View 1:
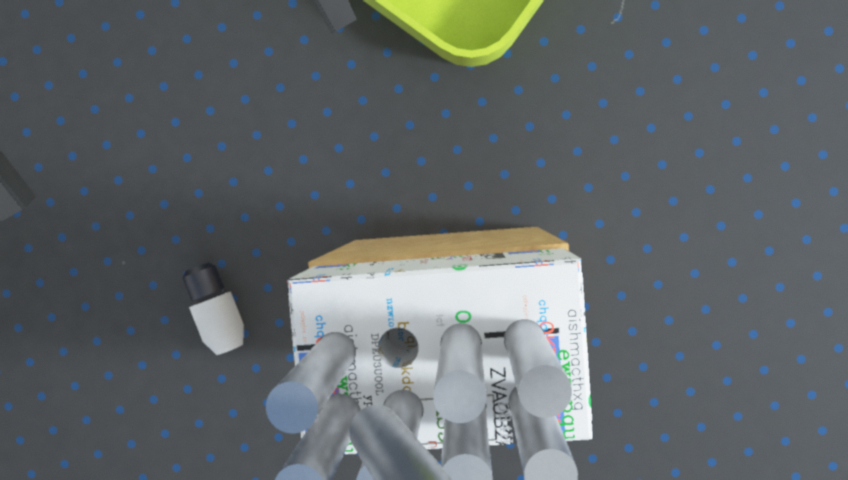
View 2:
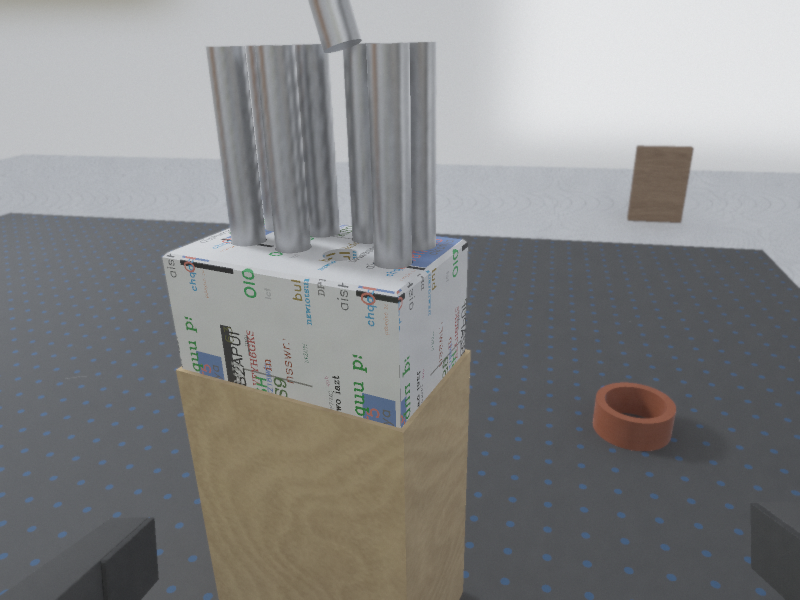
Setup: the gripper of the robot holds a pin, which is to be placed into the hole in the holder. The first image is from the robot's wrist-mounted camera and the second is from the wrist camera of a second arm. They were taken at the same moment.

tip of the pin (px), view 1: (375, 430)
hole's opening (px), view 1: (398, 347)
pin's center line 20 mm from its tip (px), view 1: (400, 466)
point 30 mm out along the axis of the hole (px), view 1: (386, 376)
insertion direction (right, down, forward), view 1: [0.05, -0.06, 1.00]
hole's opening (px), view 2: (341, 254)
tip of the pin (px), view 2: (342, 46)
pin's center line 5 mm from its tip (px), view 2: (336, 24)
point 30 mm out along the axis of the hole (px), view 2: (334, 137)
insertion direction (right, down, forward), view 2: [0.02, 0.92, 0.40]
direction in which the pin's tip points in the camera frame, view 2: [0.29, 0.93, 0.24]
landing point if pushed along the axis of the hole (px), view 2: (353, 248)
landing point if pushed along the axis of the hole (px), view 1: (397, 369)
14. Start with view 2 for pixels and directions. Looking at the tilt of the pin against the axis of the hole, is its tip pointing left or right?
right
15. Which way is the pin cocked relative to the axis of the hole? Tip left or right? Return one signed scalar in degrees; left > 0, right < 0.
-15
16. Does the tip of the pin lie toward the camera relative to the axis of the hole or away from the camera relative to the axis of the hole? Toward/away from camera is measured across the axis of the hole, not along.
away
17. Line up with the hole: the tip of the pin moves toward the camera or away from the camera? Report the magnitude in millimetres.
toward, 4.3 mm
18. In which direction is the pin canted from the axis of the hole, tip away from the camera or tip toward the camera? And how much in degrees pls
toward, 11 degrees
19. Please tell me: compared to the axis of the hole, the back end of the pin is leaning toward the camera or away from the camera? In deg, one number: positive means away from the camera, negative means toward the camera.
11
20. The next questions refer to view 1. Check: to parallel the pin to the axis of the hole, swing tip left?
no
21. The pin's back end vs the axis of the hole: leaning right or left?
right
